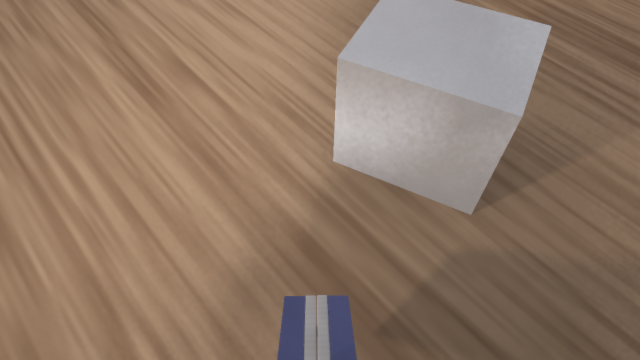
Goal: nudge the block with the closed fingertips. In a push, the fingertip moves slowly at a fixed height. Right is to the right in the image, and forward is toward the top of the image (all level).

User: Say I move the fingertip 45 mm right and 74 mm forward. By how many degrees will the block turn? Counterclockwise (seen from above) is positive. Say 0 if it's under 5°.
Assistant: 36
